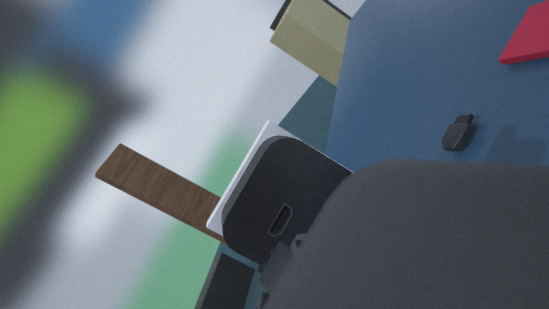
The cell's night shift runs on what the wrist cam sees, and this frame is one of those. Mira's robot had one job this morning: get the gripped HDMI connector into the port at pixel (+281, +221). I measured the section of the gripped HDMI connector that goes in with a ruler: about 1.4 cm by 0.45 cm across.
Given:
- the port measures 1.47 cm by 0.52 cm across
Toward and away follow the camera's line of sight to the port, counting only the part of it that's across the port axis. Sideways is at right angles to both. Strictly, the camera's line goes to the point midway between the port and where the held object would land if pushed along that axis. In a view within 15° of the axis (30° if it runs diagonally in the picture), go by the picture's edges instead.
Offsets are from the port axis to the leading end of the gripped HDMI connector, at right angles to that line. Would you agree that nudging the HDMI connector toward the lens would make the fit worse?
No
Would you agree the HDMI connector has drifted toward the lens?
No
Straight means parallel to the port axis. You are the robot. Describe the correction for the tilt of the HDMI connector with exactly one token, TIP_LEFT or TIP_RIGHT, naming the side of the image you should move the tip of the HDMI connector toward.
TIP_RIGHT
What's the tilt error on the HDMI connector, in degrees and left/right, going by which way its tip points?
11° left
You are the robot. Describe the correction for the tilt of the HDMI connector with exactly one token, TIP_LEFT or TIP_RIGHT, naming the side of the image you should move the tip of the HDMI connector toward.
TIP_RIGHT
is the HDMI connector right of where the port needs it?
no
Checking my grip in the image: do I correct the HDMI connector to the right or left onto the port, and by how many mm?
Right, 12.2 mm
